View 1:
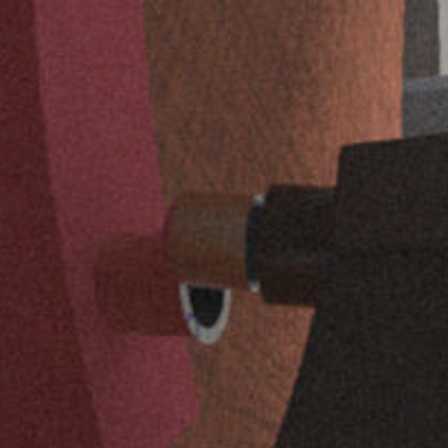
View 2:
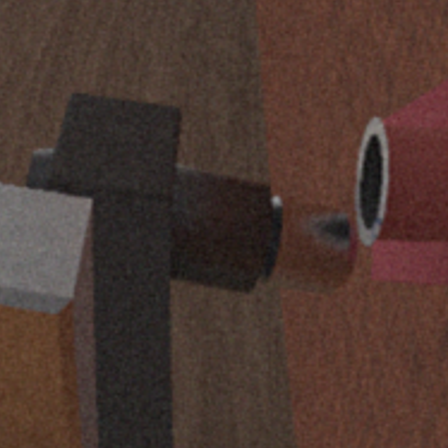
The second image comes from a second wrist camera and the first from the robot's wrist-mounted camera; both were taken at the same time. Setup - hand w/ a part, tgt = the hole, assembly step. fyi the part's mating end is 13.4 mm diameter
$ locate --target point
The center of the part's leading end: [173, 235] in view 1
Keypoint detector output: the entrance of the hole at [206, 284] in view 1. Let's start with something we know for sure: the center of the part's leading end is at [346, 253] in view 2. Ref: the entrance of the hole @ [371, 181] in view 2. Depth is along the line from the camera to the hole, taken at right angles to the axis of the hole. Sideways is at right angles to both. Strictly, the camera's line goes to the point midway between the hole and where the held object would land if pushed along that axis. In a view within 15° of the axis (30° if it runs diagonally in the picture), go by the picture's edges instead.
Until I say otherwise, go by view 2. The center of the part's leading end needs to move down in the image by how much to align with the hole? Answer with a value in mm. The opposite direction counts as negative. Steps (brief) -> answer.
Tip at [346, 253], hole at [371, 181]
Gap along the axis ≈ 0.9 mm
Pushed straight in, it lands at [352, 254]
Its miss has a component of 73.1 px down in the image
Scale that way ≈ 6.81 px/mm
Offset = 73.1 / 6.81 = 10.7 mm
=> -10.7
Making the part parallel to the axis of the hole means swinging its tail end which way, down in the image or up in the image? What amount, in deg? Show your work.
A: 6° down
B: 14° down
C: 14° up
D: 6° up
Tip at [346, 253]
20 mm back along its center line: [215, 230]
If it were straight, that would be at [211, 244]
The difference has a component of 14.4 px up in the image
At about 6.79 px/mm, that's 14.4 / 6.79 = 2.1 mm
Its tail end leans asin(2.1 / 20) = 6° that way, so its tip points down in the image
=> A
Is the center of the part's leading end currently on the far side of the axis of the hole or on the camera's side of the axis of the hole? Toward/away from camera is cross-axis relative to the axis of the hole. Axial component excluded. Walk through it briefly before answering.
View 2: tip at [346, 253], hole at [371, 181]
View 1: tip at [173, 235], hole at [206, 284]
Let g be the gap along the axis, d the offset away from view 2's camera, and s the offset downward in view 2
s ≈ 10.7 mm
In view 2 it looks 3.0 mm out along the axis: 0.97 g + 0.23 d - 0.01 s = 3.0
In view 1 it looks -6.7 mm across the axis (down is positive): -0.97 d + 0.23 s = -6.7
Solving: g = 1.0 mm, d = 9.4 mm
=> far side
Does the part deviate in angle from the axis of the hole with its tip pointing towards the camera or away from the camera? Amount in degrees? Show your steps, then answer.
If it were straight, the part would be seen about 78° from end-on
It's seen about 71° from end-on
Its tail end leans 78 - 71 = 7° towards the camera, so its tip points away from the camera
=> away, 7°
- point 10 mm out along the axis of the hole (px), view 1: [268, 284]
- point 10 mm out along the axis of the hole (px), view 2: [300, 176]
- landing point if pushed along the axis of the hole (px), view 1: [167, 235]
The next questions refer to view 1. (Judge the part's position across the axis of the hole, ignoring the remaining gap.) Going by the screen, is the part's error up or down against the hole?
The error is up on the screen.
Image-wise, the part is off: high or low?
High
